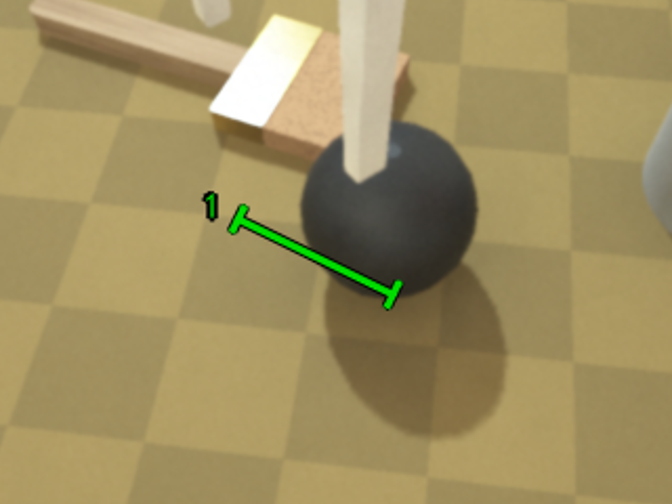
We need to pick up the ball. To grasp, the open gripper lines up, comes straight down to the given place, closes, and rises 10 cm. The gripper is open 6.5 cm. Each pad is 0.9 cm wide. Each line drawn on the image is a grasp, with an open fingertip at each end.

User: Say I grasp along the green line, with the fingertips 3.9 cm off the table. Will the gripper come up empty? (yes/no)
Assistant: yes
